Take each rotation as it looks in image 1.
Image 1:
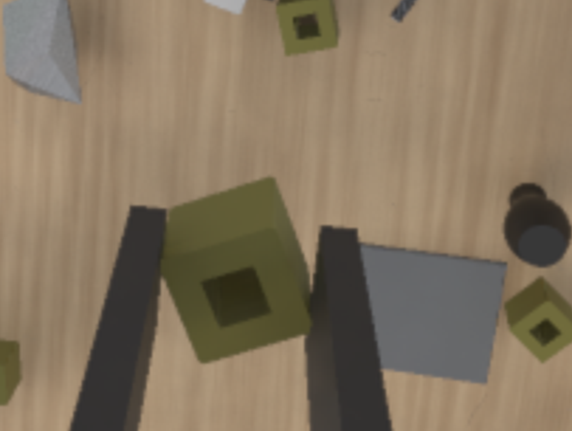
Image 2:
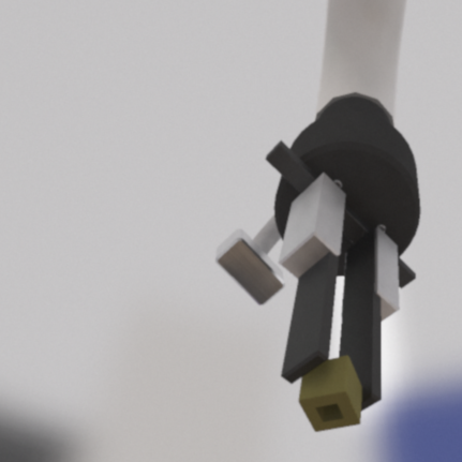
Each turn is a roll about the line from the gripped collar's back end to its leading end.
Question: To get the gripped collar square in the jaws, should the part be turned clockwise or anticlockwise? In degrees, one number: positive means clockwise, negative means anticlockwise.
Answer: 25
